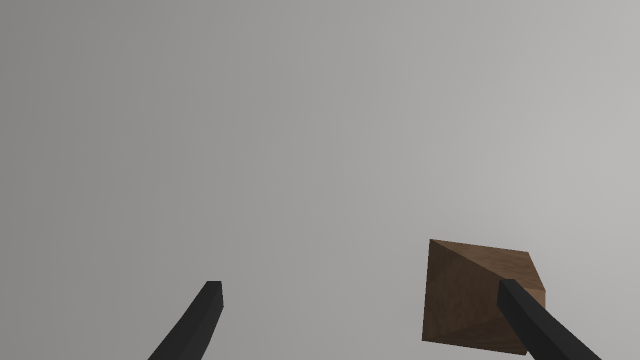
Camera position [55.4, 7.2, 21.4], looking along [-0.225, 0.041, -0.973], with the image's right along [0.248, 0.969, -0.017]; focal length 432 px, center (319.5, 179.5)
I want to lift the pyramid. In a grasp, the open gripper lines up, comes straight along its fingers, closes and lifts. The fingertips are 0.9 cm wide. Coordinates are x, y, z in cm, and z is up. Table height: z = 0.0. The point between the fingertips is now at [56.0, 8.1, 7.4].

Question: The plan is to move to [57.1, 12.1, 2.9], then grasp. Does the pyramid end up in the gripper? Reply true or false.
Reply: true

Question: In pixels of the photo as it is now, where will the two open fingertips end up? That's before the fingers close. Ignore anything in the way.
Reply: [346, 293] and [556, 292]
